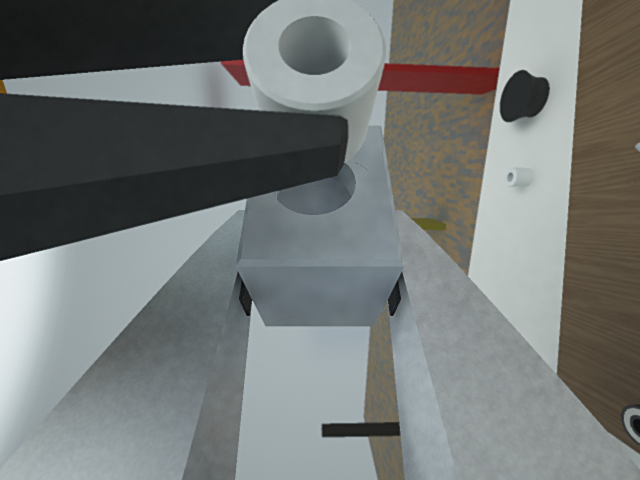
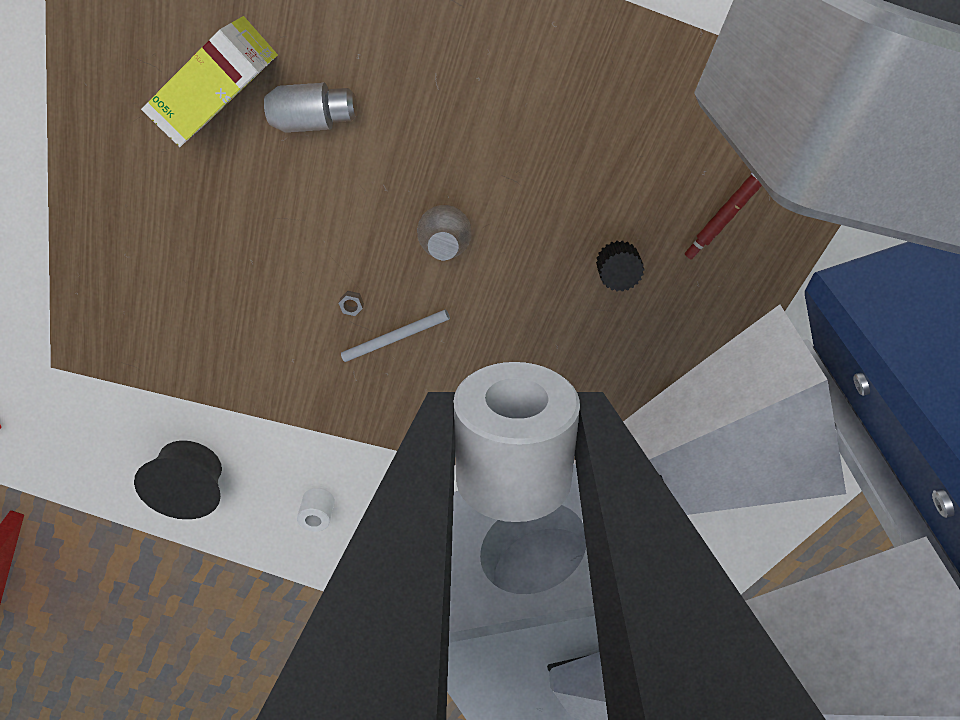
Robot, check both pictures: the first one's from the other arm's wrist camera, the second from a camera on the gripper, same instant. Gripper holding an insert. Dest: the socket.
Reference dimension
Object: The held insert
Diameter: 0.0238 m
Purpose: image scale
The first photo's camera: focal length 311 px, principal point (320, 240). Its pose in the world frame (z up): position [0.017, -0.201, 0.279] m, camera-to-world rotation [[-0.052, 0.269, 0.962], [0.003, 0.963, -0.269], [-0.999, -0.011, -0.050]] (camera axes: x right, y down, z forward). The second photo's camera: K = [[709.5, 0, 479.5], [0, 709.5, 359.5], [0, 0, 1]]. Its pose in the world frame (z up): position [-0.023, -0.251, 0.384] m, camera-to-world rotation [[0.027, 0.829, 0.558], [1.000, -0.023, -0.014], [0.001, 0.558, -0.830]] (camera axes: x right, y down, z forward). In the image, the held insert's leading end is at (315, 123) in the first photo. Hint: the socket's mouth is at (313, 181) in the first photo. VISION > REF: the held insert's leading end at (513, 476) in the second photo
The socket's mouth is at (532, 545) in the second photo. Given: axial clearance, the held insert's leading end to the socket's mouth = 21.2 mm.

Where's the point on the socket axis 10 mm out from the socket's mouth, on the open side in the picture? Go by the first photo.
(312, 154)
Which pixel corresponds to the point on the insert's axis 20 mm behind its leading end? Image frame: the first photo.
(314, 51)
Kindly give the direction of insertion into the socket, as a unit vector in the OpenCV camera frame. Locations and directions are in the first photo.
[0.00, 0.53, 0.85]
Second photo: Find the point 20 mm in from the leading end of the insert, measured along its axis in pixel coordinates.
(516, 402)
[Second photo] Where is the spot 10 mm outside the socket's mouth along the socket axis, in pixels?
(520, 516)
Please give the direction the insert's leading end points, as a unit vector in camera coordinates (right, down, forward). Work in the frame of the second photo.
[0.00, 0.80, 0.60]
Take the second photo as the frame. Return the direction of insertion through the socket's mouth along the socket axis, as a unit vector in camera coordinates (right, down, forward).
[0.31, 0.76, 0.57]
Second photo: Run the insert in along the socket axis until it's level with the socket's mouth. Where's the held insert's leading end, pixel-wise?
(540, 540)
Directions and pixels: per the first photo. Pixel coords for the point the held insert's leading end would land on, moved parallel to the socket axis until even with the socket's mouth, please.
(316, 186)
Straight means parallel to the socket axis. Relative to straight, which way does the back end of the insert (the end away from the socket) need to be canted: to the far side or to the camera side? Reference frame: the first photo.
Far side
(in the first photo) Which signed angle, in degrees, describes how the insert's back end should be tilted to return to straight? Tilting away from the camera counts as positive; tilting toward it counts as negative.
+18°
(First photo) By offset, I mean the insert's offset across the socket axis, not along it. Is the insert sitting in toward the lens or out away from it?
in
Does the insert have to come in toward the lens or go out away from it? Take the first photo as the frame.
out
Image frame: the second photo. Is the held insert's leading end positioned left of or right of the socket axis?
Right
